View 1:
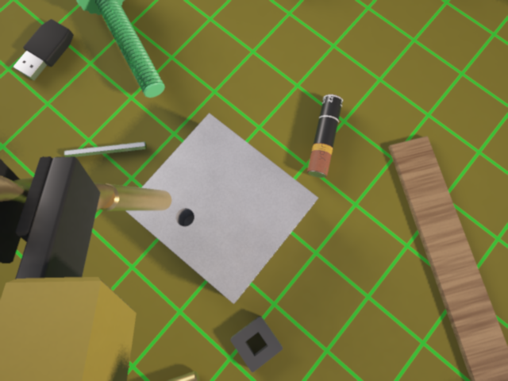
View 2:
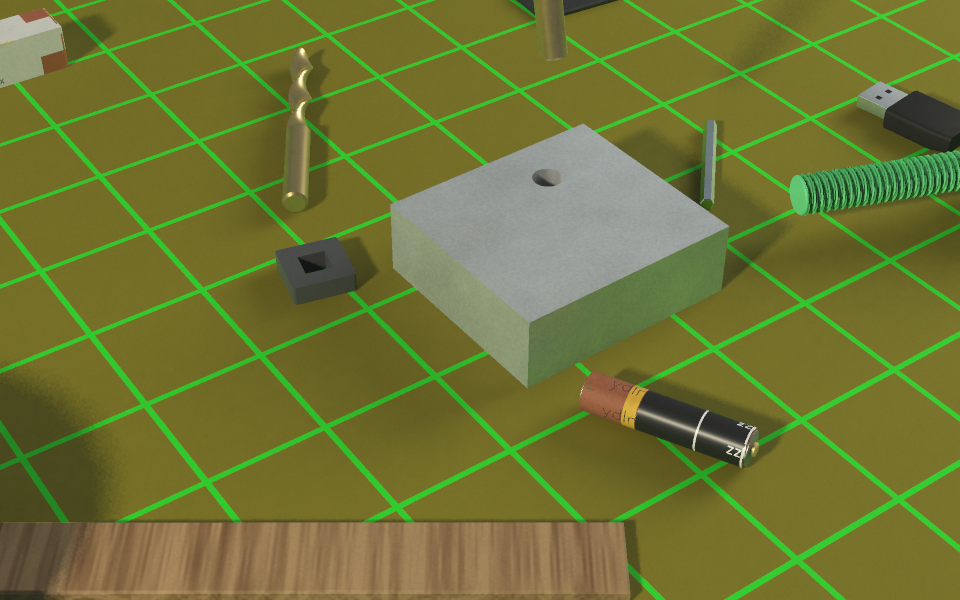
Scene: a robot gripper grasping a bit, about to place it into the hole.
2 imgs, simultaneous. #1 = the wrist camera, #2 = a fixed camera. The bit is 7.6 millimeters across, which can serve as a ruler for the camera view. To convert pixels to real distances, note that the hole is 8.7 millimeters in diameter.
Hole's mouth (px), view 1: (185, 217)
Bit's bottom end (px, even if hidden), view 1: (163, 200)
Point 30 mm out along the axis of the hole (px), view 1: (171, 205)
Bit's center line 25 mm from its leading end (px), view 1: (128, 198)
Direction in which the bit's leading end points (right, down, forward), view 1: [0.20, 0.05, 0.98]
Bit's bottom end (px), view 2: (553, 57)
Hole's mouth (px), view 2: (547, 177)
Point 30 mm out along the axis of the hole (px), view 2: (550, 85)
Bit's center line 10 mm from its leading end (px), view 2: (550, 20)
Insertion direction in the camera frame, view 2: [0.00, 0.77, 0.64]
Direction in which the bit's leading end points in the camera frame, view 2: [0.12, 0.89, 0.44]
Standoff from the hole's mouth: 37.9 mm
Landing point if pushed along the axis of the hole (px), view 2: (549, 174)
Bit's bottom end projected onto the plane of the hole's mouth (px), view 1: (182, 216)

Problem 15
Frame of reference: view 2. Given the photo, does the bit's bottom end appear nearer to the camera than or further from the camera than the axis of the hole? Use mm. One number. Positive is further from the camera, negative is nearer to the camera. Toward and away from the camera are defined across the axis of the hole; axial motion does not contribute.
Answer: 1.4

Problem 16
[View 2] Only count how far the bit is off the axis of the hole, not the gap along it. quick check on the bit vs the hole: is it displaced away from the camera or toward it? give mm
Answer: away from the camera, 1.4 mm

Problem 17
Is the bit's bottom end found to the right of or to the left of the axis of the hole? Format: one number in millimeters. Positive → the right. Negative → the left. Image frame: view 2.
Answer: 0.6

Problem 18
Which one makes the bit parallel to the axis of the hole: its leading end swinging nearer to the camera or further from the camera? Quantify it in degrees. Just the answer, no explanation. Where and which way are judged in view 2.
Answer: 13° further

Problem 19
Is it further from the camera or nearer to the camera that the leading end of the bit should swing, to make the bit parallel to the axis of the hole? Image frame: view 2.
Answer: Further

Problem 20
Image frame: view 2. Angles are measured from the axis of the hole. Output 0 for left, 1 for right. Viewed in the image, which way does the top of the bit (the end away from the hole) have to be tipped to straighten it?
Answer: 1
